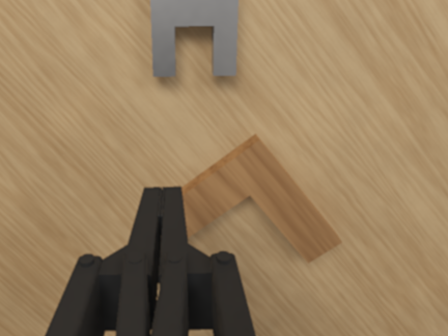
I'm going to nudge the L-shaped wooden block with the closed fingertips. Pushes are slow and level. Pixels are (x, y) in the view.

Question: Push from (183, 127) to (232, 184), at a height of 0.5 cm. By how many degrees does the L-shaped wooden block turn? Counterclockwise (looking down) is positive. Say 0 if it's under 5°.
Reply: 0
